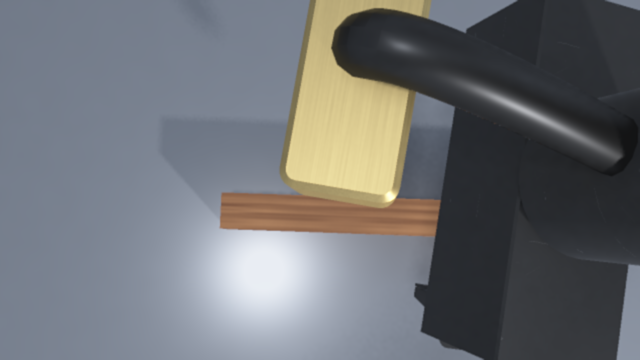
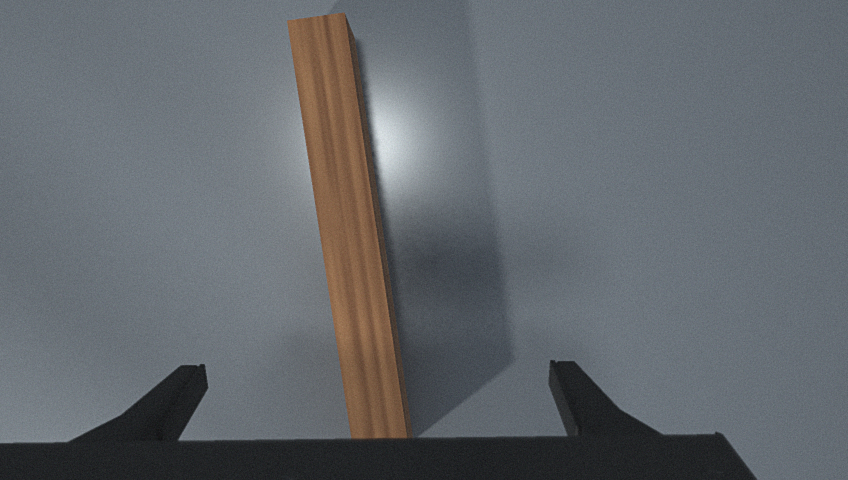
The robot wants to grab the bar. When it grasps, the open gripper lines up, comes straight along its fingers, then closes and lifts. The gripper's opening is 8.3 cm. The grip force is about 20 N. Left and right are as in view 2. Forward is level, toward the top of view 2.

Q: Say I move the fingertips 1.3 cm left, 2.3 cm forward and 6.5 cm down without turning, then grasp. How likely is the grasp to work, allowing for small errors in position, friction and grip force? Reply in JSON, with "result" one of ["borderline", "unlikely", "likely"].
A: {"result": "likely"}

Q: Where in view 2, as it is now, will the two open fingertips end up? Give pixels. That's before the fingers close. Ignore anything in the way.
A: [233, 255] and [472, 253]
